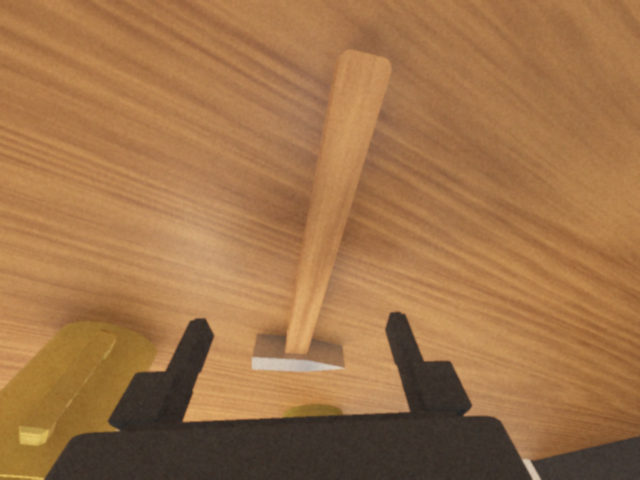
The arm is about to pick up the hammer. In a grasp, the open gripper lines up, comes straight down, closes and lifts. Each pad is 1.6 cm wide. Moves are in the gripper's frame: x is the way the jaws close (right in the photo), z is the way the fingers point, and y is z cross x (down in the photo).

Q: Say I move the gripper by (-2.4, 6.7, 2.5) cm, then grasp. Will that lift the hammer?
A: Yes.
